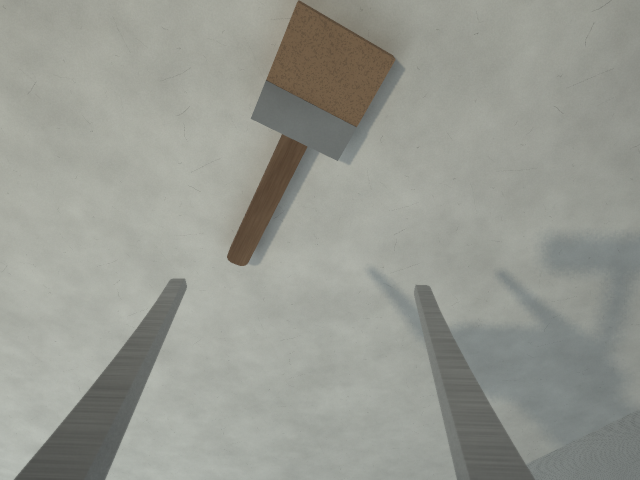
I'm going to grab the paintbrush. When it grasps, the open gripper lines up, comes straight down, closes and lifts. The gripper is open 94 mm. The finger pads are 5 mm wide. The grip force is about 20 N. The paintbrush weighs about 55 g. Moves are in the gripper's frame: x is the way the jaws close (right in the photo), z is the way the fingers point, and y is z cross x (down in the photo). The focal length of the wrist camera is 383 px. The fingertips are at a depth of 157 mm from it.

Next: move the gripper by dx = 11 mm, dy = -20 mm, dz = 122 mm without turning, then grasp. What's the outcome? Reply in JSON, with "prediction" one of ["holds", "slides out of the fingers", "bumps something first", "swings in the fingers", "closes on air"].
{"prediction": "closes on air"}
